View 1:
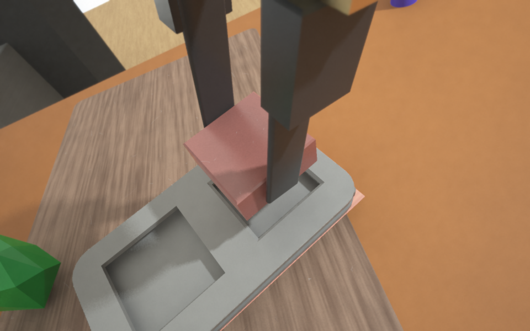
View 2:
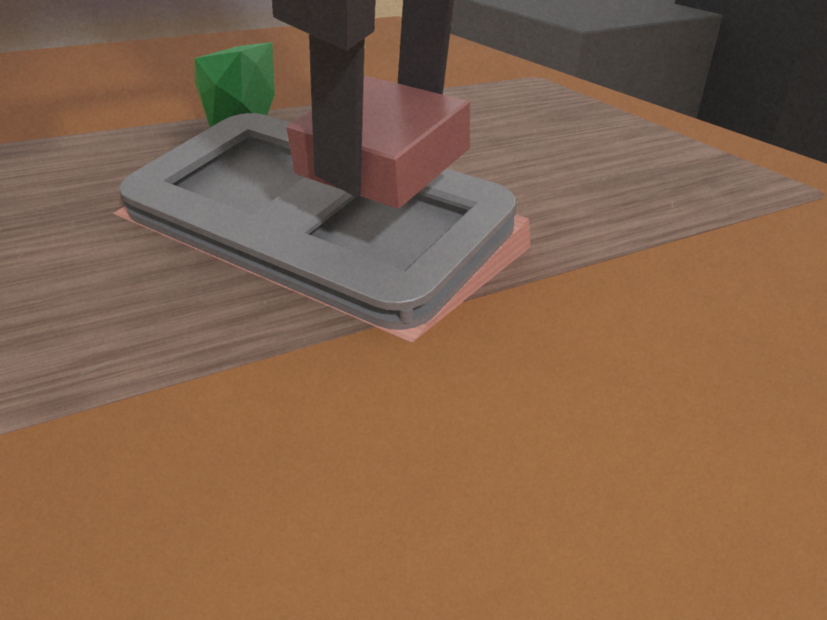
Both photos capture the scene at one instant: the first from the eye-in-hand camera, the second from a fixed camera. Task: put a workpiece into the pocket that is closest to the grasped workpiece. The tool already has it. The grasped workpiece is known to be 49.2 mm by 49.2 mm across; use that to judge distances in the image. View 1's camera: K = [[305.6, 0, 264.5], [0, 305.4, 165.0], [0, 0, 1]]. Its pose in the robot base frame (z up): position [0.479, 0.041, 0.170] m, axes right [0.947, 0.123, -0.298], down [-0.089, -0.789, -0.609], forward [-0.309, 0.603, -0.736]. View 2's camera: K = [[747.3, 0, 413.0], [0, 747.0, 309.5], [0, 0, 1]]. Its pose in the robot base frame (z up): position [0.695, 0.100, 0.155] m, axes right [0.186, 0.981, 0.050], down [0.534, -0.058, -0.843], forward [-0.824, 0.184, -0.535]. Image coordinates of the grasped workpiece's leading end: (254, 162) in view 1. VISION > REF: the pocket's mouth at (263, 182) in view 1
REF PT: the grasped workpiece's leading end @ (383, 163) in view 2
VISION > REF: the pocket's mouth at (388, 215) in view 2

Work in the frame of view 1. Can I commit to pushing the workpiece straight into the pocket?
Yes. It's lined up and straight, so guide it straight in.

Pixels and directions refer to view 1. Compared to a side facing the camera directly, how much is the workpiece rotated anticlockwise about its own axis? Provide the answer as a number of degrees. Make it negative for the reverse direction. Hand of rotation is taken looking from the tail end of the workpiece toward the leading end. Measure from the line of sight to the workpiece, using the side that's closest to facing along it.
20

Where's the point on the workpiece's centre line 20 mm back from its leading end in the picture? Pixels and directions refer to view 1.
(246, 142)

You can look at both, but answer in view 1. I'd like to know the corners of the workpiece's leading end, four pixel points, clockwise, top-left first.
(199, 163), (260, 116), (314, 161), (247, 219)

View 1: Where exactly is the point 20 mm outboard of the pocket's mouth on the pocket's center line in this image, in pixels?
(256, 166)

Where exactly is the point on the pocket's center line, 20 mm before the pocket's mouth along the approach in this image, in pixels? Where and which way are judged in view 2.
(384, 173)

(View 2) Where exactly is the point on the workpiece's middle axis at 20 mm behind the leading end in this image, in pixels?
(379, 115)

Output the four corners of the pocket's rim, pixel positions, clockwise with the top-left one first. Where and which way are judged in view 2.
(303, 229), (375, 173), (471, 203), (403, 266)

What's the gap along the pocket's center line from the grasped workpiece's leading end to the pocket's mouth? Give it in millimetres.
25 mm

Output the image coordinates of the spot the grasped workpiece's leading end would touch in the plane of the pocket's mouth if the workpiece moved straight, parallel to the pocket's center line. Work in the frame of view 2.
(388, 215)

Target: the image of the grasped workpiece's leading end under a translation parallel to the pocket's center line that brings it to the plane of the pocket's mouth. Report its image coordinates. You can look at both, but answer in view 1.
(263, 183)
